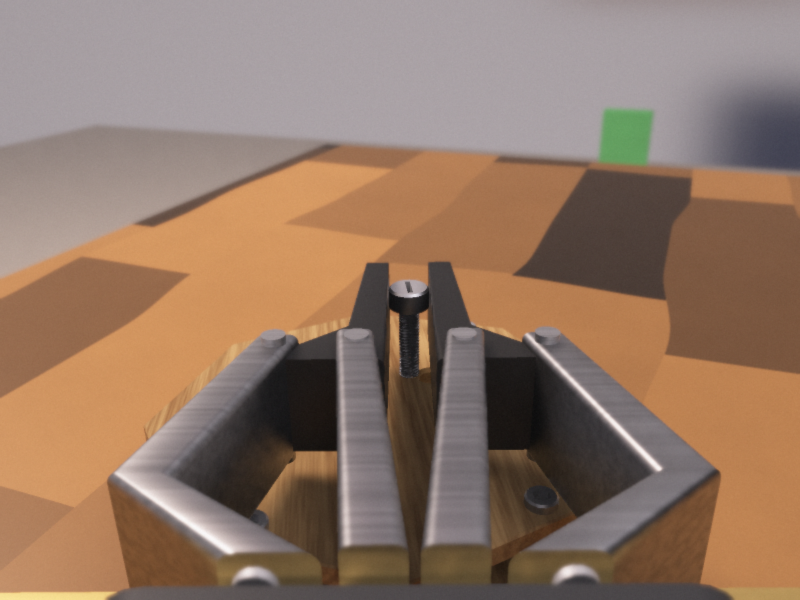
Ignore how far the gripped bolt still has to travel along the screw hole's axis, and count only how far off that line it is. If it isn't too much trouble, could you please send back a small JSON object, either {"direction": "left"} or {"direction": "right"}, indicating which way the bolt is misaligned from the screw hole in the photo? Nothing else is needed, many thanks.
{"direction": "left"}

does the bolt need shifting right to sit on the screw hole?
yes
